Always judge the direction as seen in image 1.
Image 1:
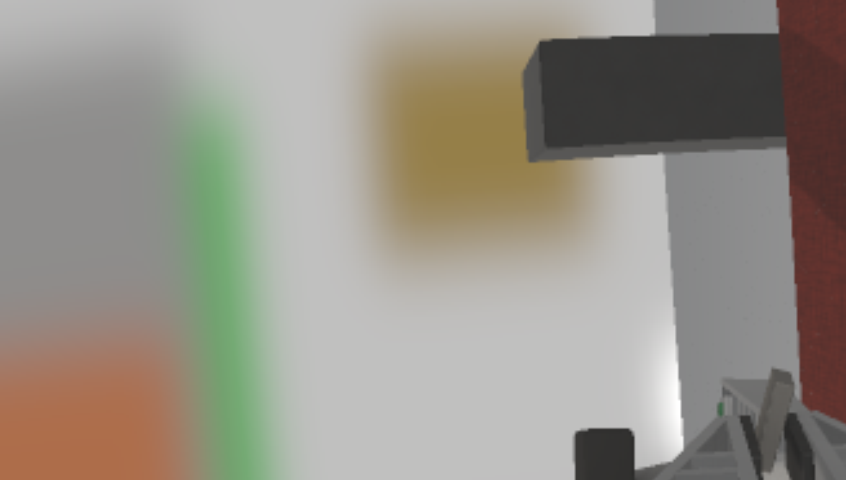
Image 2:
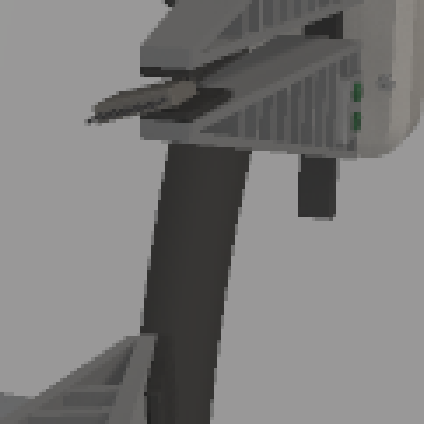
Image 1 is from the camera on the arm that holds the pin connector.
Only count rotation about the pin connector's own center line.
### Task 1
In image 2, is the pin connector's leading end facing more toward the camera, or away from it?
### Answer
Toward

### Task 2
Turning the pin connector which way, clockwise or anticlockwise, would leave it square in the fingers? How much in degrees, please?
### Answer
Anticlockwise, 17 degrees
